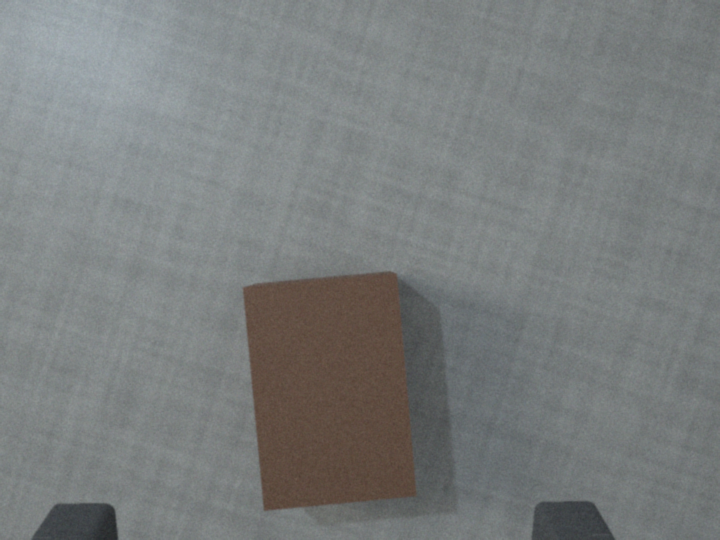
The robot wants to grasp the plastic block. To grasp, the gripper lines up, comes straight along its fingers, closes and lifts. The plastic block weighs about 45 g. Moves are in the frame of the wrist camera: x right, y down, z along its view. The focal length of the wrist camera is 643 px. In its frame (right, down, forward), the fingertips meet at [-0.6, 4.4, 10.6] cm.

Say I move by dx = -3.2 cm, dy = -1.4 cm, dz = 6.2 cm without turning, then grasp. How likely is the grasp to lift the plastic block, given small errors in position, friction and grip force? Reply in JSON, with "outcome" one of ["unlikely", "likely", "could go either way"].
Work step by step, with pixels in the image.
Open fingertips: [86, 382] and [348, 382]
Their height above the table: 1.4 cm
Way in: a finger hits the plastic block at [354, 424].
Answer: {"outcome": "unlikely"}

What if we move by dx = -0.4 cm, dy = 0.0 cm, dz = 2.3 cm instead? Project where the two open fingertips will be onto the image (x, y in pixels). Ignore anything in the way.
[144, 488] and [483, 487]

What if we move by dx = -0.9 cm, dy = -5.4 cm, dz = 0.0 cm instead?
[66, 206] and [479, 208]

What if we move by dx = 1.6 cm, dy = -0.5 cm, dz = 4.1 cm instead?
[258, 437] and [554, 437]

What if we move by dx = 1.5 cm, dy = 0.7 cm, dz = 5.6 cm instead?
[262, 471] and [531, 471]

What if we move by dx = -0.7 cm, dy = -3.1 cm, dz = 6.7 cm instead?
[184, 317] and [437, 318]

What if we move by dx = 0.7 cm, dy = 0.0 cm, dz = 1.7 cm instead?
[188, 498] and [541, 496]

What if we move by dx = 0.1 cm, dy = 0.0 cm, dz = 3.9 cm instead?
[186, 465] and [488, 464]
